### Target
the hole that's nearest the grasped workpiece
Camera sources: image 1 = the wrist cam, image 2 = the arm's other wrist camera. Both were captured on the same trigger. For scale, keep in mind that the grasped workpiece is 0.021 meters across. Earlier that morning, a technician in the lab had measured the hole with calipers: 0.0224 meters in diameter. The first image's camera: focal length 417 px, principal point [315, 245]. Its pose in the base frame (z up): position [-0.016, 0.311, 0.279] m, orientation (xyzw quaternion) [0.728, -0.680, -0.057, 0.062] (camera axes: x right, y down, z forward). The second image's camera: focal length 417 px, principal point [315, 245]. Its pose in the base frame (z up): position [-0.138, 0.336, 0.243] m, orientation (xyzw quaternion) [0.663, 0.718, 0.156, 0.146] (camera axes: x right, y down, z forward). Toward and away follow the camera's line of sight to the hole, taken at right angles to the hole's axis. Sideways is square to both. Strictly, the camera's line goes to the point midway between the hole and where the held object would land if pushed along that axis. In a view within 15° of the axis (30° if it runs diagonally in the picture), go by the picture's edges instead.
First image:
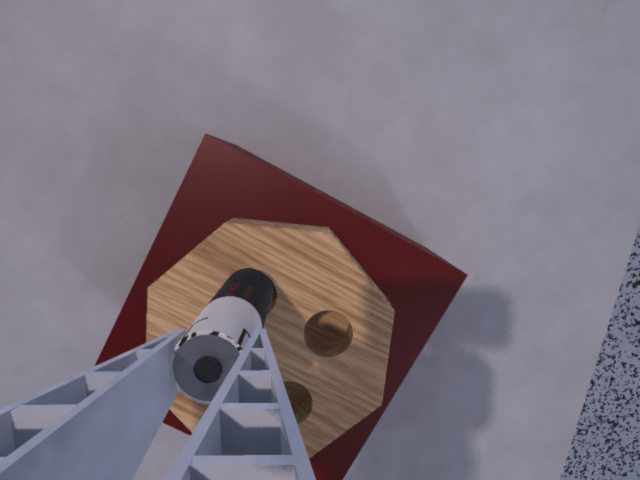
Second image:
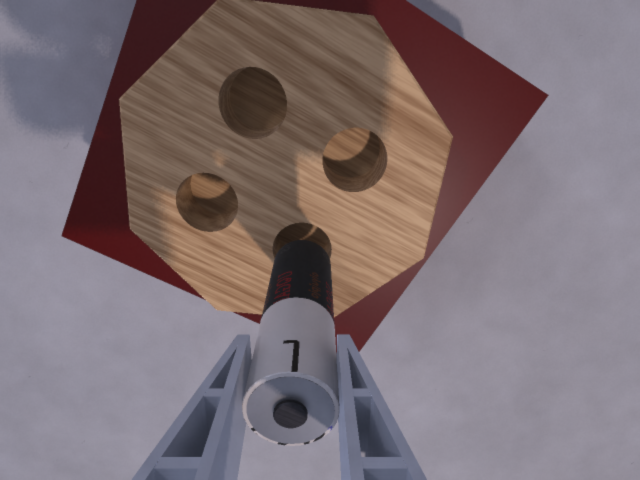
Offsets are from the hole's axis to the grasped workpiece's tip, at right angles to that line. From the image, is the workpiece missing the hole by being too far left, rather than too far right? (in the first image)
Yes

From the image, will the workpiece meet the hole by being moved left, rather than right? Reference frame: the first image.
No
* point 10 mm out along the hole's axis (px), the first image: [248, 301]
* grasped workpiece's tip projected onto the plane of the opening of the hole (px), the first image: [251, 287]

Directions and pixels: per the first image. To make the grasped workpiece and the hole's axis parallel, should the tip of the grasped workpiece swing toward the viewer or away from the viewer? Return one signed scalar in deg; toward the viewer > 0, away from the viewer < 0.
-1
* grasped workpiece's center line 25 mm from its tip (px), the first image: [238, 311]
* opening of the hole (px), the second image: [302, 250]

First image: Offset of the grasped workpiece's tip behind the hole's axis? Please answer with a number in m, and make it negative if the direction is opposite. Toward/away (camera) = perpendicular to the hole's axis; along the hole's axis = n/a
-0.0028
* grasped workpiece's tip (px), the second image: [302, 265]
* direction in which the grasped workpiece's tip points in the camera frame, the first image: [-0.01, -0.18, 0.98]
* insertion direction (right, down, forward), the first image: [0.00, -0.17, 0.99]
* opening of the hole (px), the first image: [251, 295]
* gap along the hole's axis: 0.0063 m
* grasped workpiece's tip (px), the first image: [248, 291]
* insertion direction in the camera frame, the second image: [0.00, -0.42, 0.91]

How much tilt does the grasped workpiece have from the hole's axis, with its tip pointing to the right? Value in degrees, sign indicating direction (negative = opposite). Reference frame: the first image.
-1

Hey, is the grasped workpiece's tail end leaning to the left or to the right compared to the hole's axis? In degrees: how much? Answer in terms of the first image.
right, 1°
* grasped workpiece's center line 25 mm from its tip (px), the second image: [299, 301]
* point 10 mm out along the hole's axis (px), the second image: [301, 262]
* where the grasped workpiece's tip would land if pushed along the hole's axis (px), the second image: [302, 258]
